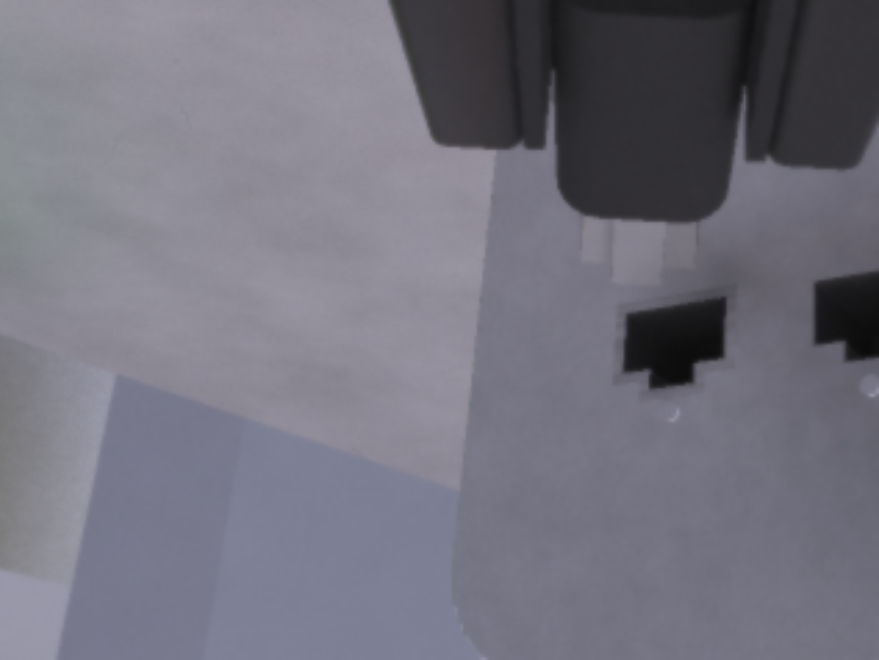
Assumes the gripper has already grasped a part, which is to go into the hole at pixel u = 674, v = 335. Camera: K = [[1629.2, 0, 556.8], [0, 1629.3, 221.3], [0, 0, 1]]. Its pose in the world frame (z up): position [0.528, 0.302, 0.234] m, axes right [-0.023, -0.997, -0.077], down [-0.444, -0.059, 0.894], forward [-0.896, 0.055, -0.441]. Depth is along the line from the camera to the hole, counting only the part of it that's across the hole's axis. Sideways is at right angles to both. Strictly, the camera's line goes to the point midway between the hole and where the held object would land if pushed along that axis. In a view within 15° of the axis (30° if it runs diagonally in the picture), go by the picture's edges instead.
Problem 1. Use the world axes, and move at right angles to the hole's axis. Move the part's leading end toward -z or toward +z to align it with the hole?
+z
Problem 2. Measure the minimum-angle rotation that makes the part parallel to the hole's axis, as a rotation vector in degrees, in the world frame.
[1, -1, 31]
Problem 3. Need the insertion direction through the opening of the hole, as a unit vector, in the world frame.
[-0.86, -0.51, 0.00]
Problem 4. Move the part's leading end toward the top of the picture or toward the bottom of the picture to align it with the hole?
down
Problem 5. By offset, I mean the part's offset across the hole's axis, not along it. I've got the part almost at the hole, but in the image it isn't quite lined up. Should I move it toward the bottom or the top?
bottom
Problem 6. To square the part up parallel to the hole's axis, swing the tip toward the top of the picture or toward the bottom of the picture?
up
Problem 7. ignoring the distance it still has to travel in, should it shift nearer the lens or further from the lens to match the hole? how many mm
nearer the lens, 6 mm
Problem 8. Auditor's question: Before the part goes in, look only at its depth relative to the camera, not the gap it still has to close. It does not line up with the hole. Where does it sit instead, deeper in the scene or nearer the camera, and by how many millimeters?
Deeper in the scene, 6 mm
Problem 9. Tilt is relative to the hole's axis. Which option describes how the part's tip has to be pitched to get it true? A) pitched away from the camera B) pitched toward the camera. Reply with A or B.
B
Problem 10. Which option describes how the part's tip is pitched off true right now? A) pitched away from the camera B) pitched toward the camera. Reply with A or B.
A
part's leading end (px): (639, 237)
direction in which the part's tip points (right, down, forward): [0.02, 0.47, 0.88]
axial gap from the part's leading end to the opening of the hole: 0.7 cm
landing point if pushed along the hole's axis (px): (672, 264)
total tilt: 31°
